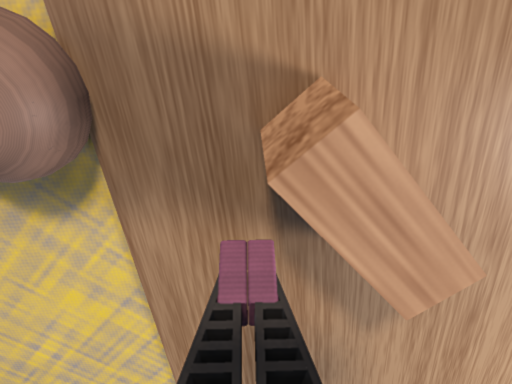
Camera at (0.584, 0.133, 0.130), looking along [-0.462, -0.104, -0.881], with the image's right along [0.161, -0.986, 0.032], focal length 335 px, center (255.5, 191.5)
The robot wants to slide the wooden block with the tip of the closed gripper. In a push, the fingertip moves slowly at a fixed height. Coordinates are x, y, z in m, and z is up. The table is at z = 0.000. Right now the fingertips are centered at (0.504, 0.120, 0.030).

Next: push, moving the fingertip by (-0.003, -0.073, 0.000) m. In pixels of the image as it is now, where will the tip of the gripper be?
(424, 280)

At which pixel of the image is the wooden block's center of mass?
(363, 196)

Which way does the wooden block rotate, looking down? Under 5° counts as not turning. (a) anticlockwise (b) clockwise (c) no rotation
a

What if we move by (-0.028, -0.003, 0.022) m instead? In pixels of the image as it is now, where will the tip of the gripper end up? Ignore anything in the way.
(243, 354)
